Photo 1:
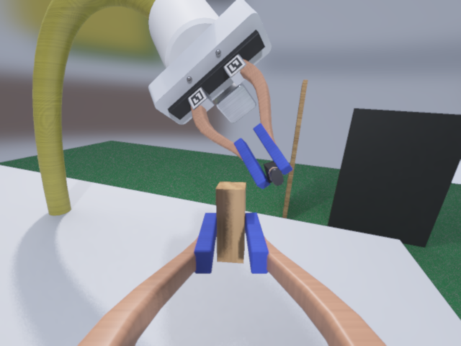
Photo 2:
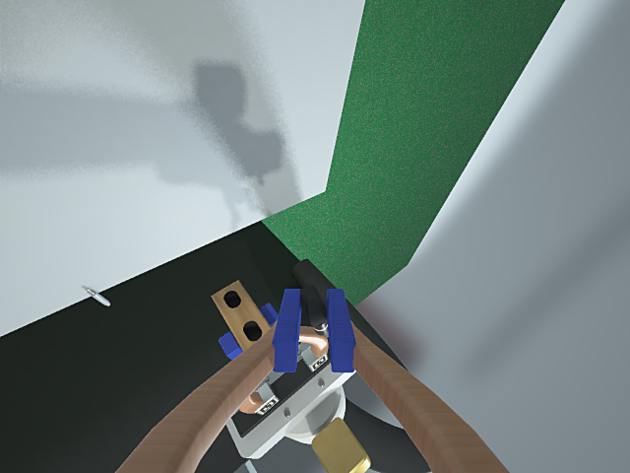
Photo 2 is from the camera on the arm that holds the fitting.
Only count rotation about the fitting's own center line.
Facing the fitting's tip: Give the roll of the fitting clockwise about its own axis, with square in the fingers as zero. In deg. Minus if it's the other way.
20.4
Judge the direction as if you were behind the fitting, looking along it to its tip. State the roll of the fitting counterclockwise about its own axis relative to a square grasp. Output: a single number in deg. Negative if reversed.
20.4
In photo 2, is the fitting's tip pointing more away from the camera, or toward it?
away
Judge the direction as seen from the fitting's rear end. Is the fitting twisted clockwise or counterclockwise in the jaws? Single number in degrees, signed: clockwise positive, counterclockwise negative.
-20.4
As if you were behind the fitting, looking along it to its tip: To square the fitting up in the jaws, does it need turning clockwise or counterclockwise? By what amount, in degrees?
clockwise, 20.4°
